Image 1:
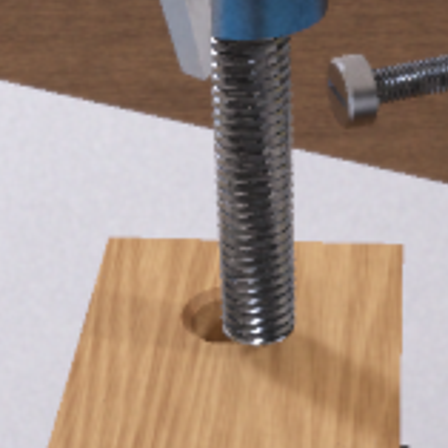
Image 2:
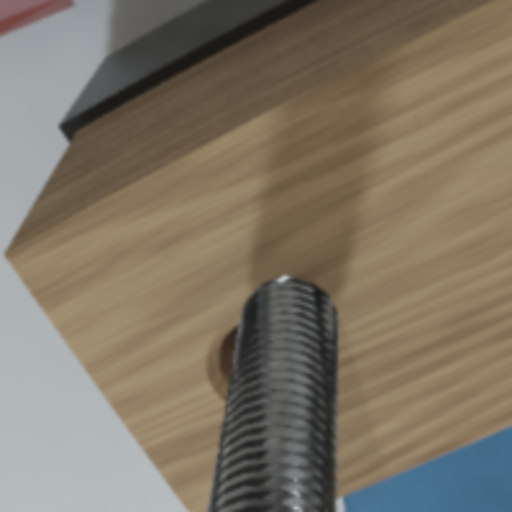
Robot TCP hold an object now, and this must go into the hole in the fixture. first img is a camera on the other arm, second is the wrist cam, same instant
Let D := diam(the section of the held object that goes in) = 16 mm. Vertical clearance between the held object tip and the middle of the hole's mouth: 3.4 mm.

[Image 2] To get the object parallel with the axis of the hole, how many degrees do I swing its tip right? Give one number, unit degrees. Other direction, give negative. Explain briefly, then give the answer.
Tip at x=290, y=318
30 mm back along its center line: x=279, y=428
If it were straight, that would be at x=290, y=422
The difference has a component of 10.1 px left
At about 7.4 px/mm, that's 10.1 / 7.4 = 1.4 mm
Its tail end leans asin(1.4 / 30) = 3° that way, so its tip points right
Final answer: -3
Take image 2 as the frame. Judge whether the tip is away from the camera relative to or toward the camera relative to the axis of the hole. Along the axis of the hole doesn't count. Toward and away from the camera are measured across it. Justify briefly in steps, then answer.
Image 2: tip at x=290, y=318, hole at x=266, y=365
Image 1: tip at x=259, y=327, hole at x=228, y=314
Let g be the gap along the axis, d the offset away from image 2's camera, and s the offset to the right in image 2
s ≈ 3.8 mm
In image 2 it looks -7.7 mm out along the axis: 0.51 g + 0.86 d - 0.02 s = -7.7
In image 1 it looks -3.2 mm out along the axis: 0.79 g + 0.37 d - 0.5 s = -3.2
Solving: g = 3.5 mm, d = -10.9 mm
Final answer: toward
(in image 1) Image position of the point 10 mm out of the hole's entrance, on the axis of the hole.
x=226, y=277
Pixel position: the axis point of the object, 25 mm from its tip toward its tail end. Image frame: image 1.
x=256, y=227
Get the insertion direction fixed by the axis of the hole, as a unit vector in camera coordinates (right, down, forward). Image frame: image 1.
[-0.03, 0.85, 0.53]
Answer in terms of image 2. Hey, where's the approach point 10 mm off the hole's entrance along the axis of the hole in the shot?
x=265, y=397
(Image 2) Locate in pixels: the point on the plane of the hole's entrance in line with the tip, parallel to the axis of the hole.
x=290, y=308
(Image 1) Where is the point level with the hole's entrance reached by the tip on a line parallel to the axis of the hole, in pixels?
x=259, y=339
